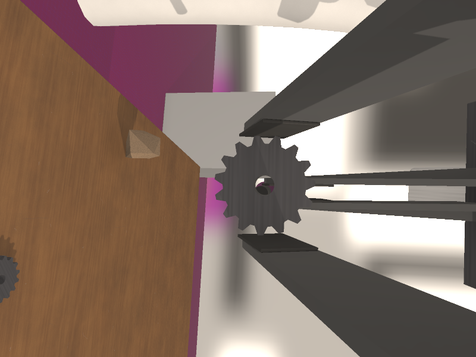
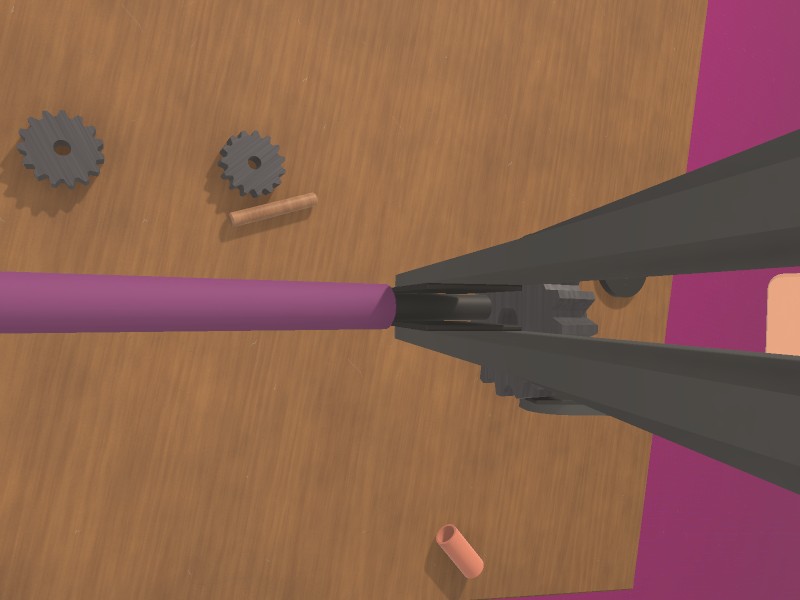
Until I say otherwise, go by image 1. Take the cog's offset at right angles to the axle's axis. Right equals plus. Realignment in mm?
-2.4 mm

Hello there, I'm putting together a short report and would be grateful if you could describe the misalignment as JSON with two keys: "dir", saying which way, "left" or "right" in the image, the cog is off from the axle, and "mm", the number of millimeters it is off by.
{"dir": "right", "mm": 2.4}

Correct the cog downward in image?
Yes

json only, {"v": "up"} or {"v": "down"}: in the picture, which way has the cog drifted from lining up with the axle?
{"v": "up"}
